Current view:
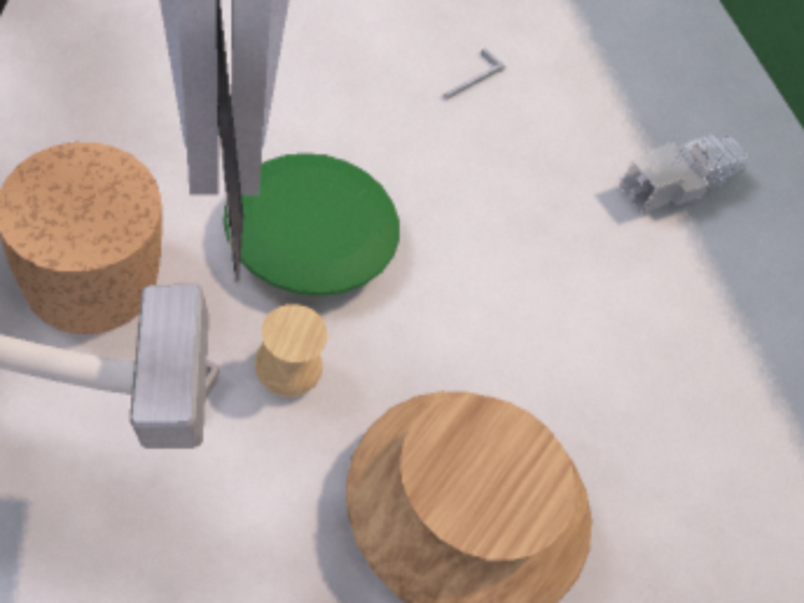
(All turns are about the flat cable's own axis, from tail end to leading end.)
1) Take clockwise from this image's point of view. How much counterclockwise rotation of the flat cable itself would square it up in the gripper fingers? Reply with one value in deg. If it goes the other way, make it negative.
-6

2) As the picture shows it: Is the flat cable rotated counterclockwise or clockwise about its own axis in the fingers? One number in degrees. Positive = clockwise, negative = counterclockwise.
-6

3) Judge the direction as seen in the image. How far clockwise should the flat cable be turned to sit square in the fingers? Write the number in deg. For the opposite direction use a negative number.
6

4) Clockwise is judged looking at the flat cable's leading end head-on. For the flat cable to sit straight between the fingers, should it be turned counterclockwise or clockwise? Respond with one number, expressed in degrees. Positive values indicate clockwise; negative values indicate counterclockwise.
-6
